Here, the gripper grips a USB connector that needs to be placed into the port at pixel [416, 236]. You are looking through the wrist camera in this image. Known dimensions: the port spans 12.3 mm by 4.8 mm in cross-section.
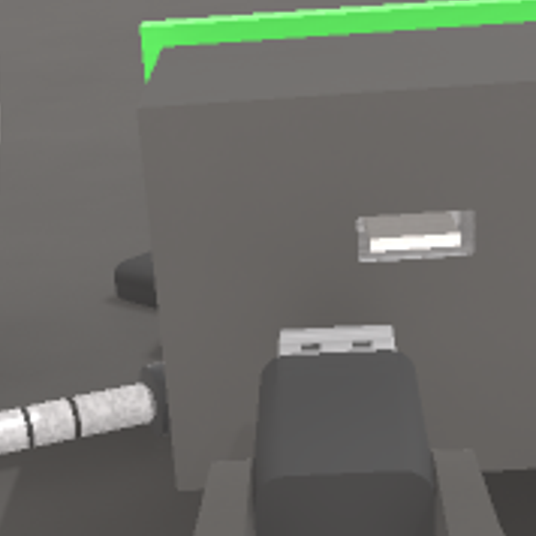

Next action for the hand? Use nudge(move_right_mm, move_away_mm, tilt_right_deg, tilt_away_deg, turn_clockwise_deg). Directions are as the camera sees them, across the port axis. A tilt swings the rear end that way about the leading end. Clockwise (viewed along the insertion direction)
nudge(11.1, -8.7, 2, -1, 0)
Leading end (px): (336, 346)
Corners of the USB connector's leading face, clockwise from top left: (279, 329), (392, 323), (393, 362), (282, 368)
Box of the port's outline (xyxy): [357, 209, 474, 262]
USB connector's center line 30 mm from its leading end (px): (342, 470)
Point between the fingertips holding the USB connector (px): (342, 483)
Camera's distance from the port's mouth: 14.9 cm
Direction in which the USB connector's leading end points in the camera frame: [0.02, -0.47, 0.88]
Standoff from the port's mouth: 2.5 mm
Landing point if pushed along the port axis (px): (335, 338)
